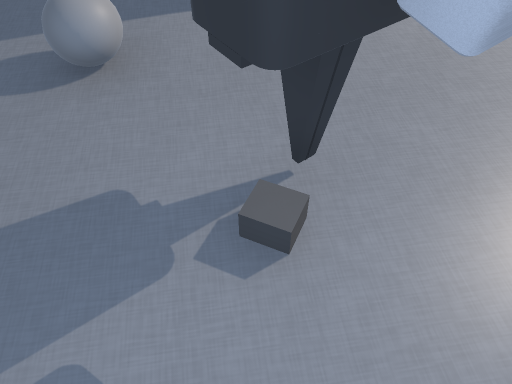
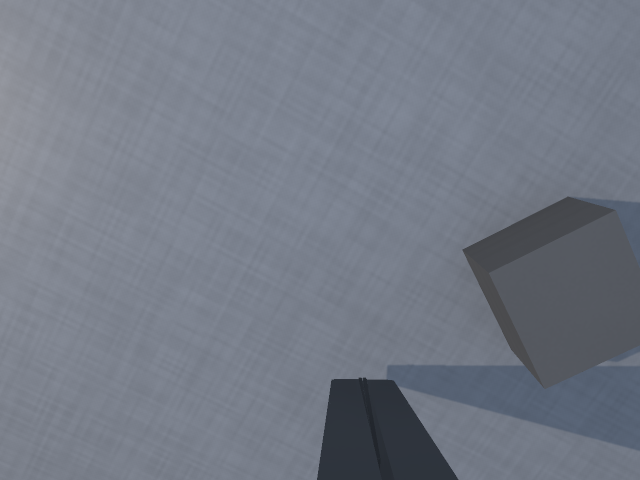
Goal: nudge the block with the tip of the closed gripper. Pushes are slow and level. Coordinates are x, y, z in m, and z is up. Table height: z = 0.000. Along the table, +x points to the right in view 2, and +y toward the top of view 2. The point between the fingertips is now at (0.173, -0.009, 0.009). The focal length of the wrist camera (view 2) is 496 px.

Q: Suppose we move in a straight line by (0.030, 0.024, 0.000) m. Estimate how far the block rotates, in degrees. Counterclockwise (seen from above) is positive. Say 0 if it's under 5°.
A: -22

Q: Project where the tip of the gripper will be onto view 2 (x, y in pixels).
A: (504, 284)

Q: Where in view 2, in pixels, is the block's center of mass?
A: (556, 288)
